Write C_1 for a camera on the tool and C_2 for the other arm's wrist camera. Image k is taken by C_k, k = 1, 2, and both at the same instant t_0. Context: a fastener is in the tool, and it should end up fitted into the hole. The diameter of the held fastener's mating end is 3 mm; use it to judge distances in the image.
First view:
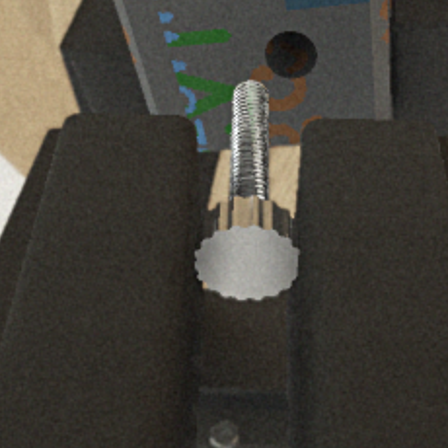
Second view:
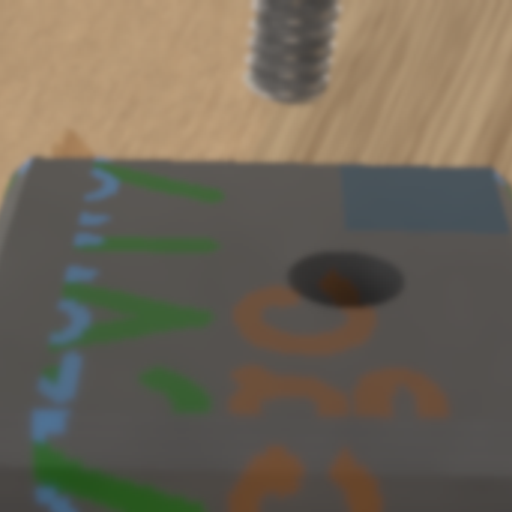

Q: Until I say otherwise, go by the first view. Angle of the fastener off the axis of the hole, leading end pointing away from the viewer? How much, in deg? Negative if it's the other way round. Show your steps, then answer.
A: If it were straight, the fastener would be seen about 35° from end-on
It's seen about 34° from end-on
Its back end leans 35 - 34 = 1° toward the viewer, so its leading end points away from the viewer
So: 1

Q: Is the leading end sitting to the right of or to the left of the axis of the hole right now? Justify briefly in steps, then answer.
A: Leading end at (251, 95), hole at (290, 55)
Gap along the axis ≈ 6.5 mm
Pushed straight in, it lands at (261, 51)
Its miss has a component of 30.1 px to the left
Scale that way ≈ 11.44 px/mm
Offset = 30.1 / 11.44 = 2.6 mm
So: Left

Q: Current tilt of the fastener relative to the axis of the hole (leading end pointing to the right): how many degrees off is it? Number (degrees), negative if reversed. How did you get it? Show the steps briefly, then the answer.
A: Leading end at (251, 95)
10 mm back along its center line: (249, 174)
If it were straight, that would be at (233, 174)
The difference has a component of 16.1 px to the right
At about 13.59 px/mm, that's 16.1 / 13.59 = 1.2 mm
Its back end leans asin(1.2 / 10) = 7° that way, so its leading end points to the left
So: -7
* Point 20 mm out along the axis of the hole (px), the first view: (262, 211)
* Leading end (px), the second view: (285, 88)
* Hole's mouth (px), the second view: (345, 278)
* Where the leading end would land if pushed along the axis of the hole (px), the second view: (279, 269)

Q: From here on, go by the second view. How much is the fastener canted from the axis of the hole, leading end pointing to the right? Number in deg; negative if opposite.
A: -7

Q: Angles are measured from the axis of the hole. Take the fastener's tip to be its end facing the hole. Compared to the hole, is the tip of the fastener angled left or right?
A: Left.
